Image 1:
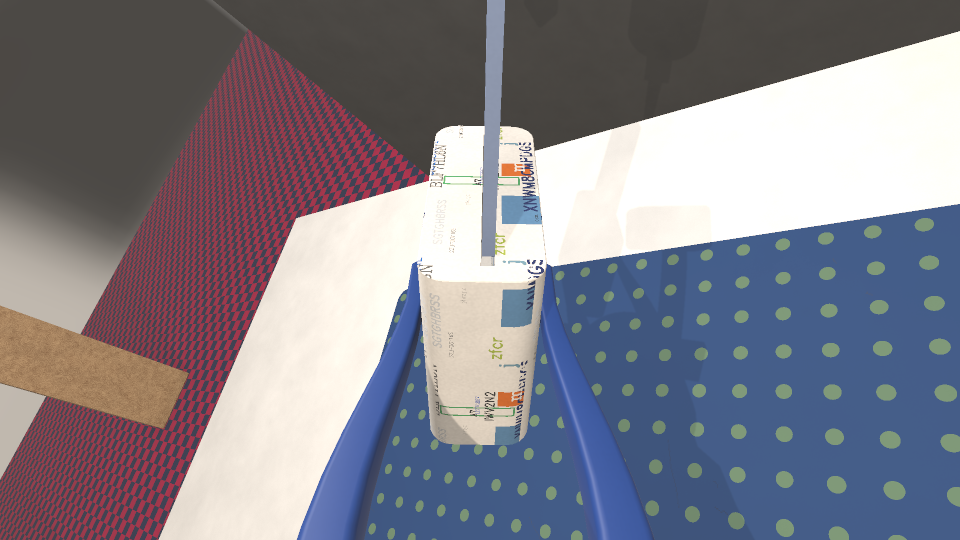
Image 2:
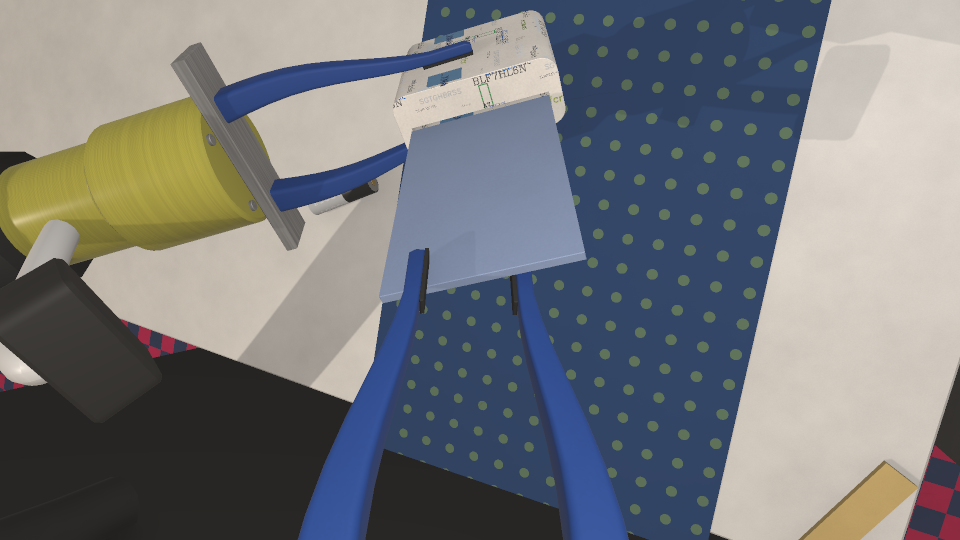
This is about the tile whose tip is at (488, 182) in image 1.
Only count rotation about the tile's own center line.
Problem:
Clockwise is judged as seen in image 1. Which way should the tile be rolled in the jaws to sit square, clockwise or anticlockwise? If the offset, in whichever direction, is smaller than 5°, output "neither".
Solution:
Clockwise
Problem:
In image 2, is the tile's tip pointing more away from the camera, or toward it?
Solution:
Away
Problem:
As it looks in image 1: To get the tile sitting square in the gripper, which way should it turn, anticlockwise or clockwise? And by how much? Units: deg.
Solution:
Clockwise, 17°
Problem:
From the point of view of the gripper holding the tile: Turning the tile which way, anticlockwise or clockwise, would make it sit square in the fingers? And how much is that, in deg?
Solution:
Clockwise, 17°
